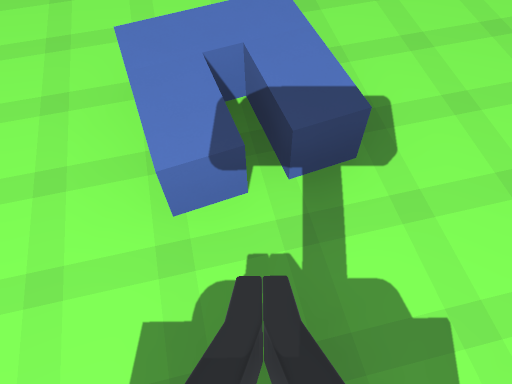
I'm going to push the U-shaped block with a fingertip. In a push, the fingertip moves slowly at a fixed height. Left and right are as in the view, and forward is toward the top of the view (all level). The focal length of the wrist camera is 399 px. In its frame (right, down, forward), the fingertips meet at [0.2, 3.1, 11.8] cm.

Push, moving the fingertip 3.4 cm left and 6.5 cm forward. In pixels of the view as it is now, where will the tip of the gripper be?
[172, 132]

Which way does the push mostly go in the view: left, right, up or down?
up

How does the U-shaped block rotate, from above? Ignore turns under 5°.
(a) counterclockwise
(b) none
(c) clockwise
c
